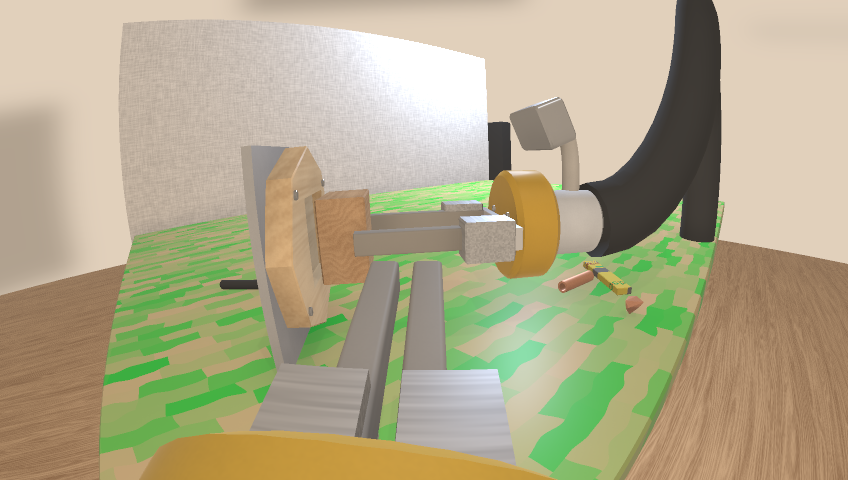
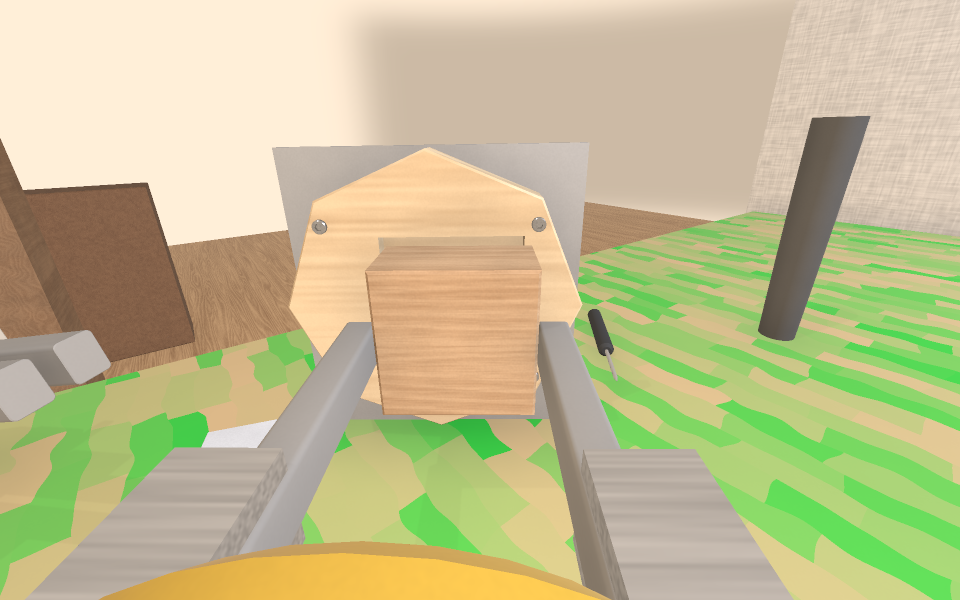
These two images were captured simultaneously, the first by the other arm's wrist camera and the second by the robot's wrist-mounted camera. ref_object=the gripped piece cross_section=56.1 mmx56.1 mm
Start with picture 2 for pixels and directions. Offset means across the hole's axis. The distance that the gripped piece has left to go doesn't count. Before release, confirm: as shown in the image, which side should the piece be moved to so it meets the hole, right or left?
Left
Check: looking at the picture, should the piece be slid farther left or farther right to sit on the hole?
Farther left
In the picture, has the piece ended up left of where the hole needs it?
No
